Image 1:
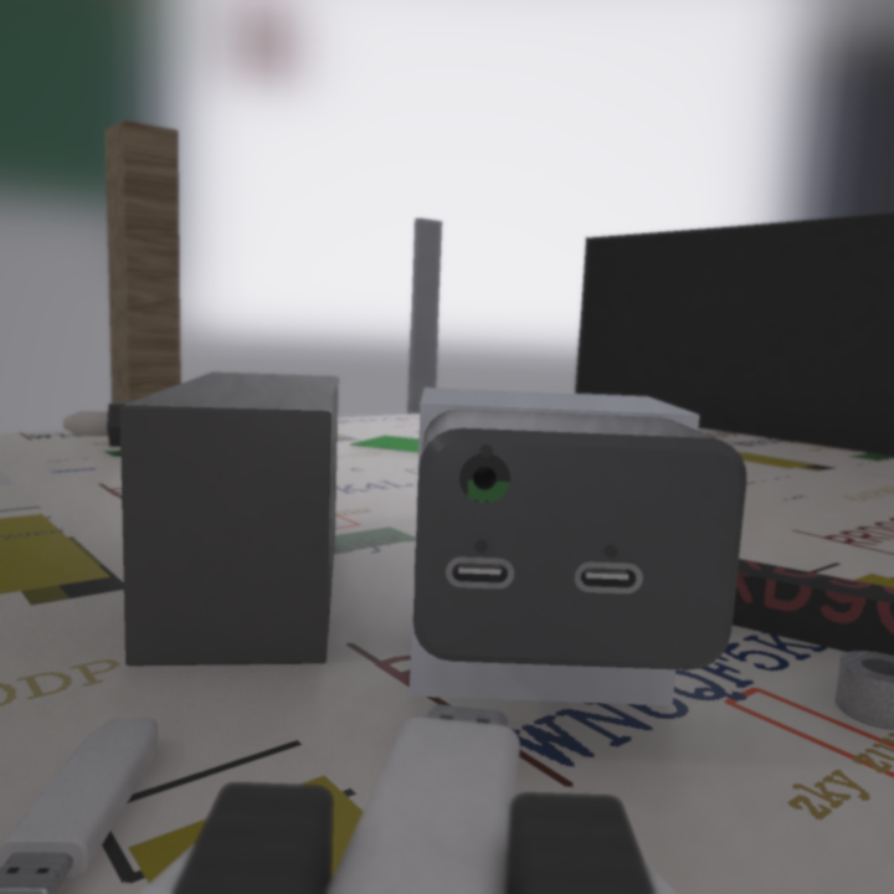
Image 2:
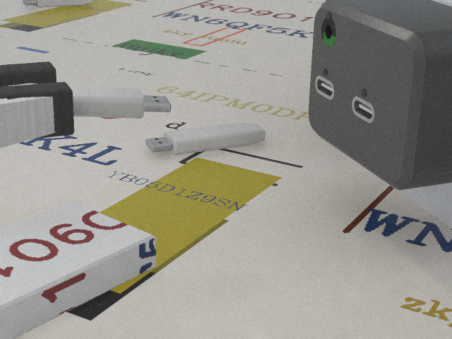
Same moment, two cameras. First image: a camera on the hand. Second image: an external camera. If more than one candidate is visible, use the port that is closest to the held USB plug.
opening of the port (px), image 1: (480, 572)
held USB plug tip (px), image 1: (467, 718)
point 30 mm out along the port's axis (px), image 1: (492, 651)
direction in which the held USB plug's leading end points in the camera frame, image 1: [0.13, -0.06, 0.99]
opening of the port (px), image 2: (324, 87)
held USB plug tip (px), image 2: (168, 104)
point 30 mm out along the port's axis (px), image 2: (221, 97)
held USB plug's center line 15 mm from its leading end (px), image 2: (109, 101)
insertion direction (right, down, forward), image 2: [0.93, -0.12, 0.35]
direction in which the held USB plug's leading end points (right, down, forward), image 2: [0.97, 0.02, 0.26]
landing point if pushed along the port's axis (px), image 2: (318, 90)
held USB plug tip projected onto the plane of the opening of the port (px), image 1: (458, 582)
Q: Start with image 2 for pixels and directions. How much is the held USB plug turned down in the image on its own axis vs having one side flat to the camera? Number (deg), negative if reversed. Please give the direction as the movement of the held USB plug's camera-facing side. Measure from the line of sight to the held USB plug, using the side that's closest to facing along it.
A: 16
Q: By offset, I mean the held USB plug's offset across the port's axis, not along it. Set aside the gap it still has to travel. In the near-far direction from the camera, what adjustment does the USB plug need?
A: Move it nearer the camera.
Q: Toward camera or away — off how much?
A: 3.6 mm away from the camera.
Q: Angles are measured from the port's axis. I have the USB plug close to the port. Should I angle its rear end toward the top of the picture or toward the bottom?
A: Bottom
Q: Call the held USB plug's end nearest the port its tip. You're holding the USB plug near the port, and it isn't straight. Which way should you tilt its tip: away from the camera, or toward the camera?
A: away
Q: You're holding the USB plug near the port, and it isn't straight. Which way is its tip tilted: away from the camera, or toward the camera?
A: toward
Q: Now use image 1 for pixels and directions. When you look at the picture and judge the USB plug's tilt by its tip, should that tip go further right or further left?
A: The tip should go further left.
